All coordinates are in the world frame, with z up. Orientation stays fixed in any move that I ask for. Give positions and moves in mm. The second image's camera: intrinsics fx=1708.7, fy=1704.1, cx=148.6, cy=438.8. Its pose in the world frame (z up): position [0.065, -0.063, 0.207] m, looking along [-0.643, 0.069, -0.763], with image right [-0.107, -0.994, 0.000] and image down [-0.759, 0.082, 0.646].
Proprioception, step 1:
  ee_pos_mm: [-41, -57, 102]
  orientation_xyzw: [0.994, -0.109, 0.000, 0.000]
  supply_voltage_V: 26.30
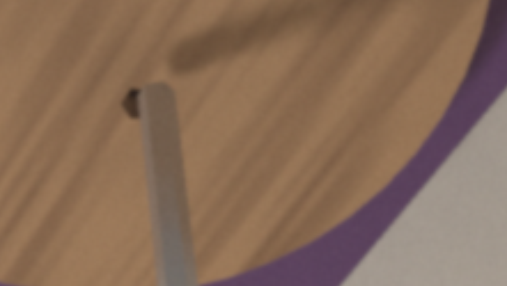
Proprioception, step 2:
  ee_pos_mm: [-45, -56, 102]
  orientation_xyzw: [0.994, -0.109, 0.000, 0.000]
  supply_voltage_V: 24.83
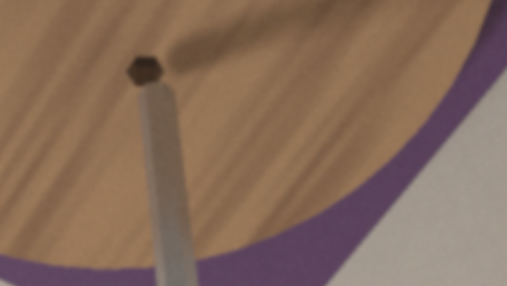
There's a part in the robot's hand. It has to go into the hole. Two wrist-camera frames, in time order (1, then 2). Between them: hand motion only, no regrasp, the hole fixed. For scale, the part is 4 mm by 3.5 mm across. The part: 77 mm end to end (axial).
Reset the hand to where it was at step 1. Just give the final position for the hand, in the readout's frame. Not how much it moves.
[-41, -57, 102]
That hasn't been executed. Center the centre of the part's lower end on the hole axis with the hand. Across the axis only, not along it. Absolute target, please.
[-44, -55, 102]
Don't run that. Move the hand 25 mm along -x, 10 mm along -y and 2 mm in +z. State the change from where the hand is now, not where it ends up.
[-25, -10, 2]
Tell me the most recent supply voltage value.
24.83 V
